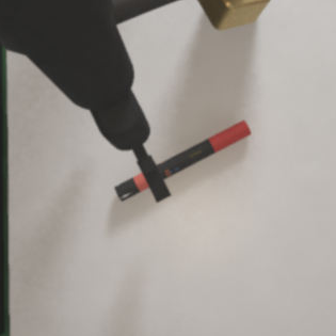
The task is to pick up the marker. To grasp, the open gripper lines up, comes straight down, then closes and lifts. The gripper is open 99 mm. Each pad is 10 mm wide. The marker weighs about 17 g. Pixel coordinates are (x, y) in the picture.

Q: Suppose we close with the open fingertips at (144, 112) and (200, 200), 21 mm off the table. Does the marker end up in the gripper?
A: No.
